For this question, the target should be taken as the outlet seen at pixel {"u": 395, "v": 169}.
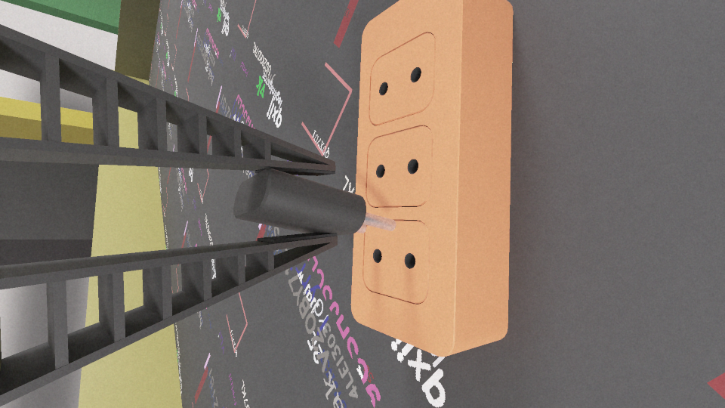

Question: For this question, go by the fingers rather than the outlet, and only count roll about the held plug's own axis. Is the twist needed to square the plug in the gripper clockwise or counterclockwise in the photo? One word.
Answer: clockwise
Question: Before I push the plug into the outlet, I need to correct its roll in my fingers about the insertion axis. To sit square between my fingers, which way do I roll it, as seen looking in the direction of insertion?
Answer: Clockwise
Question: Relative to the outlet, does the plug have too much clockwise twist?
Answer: No.
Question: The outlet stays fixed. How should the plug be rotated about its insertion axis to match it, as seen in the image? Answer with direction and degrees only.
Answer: clockwise 5 degrees
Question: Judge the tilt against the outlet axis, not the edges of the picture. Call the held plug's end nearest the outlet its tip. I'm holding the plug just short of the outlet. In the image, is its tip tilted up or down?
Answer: Down
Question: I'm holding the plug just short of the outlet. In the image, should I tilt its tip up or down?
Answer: Up
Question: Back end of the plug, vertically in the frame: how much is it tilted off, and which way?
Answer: 10°, up
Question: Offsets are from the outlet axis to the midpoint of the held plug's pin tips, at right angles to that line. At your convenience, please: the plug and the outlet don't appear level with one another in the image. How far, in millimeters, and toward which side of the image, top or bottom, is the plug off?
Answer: Toward the bottom, 23.8 mm
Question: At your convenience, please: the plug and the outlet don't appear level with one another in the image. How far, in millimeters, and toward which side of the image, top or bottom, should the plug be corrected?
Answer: Toward the top, 23.8 mm
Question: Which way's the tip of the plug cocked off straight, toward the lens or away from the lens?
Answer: Toward
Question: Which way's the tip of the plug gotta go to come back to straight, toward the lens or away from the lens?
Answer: Away
